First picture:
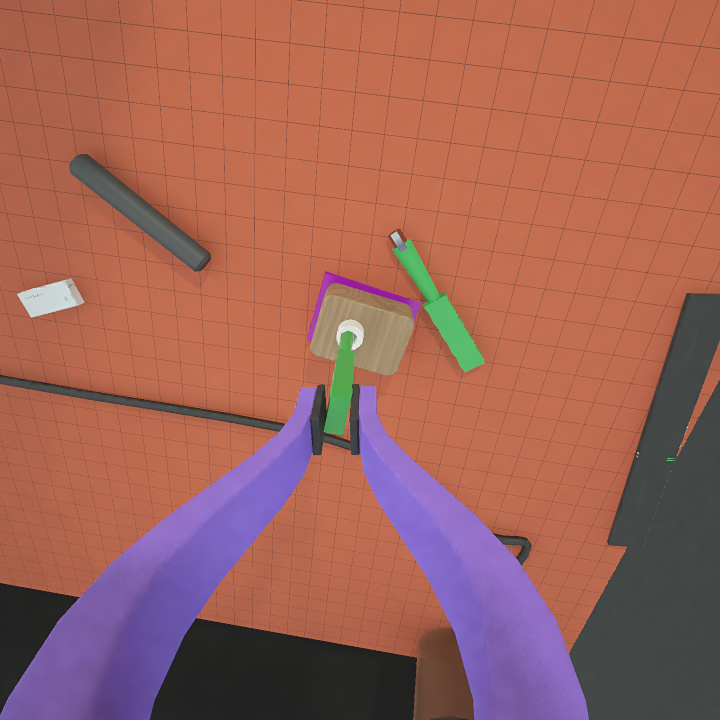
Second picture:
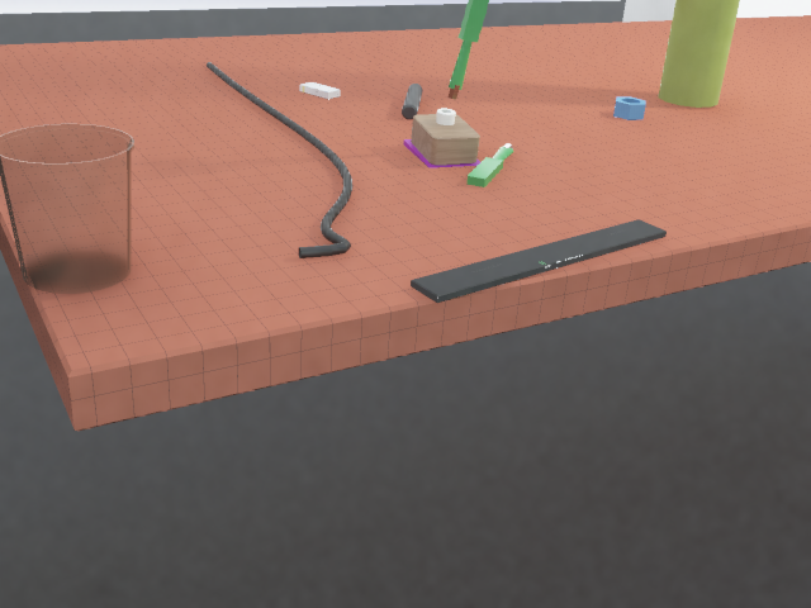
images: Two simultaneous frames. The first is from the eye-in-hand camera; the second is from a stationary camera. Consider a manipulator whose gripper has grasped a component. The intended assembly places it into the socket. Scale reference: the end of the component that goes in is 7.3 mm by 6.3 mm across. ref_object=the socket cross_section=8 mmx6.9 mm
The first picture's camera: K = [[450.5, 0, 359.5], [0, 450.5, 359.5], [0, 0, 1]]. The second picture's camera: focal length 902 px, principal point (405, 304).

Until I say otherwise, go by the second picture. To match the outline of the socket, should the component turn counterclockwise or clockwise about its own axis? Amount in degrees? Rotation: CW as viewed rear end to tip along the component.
clockwise, 5 degrees
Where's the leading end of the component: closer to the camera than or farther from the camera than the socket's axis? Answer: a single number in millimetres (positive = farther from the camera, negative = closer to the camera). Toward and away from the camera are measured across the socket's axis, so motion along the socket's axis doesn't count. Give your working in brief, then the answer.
The second picture: tip at (452, 97), socket at (446, 111)
The first picture: tip at (346, 337), socket at (349, 338)
Let g be the gap along the axis, d the offset away from the second picture's camera, and s the offset to the right in the second picture
s ≈ 3.1 mm
In the second picture it looks 9.9 mm out along the axis: 0.95 g + 0.32 d = 9.9
In the first picture it looks -1.4 mm across the axis (right is positive): -0.84 d + 0.54 s = -1.4
Solving: g = 9.2 mm, d = 3.7 mm
Final answer: 3.7
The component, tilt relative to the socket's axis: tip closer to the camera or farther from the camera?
closer
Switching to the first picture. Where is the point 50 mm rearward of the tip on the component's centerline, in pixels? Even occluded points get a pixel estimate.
(342, 372)
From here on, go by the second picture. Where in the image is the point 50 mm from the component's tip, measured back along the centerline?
(471, 28)
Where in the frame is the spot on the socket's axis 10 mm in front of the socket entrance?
(447, 97)
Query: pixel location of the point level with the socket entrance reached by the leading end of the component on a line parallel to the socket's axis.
(450, 110)
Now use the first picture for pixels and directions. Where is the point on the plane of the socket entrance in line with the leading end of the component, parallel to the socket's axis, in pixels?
(348, 329)
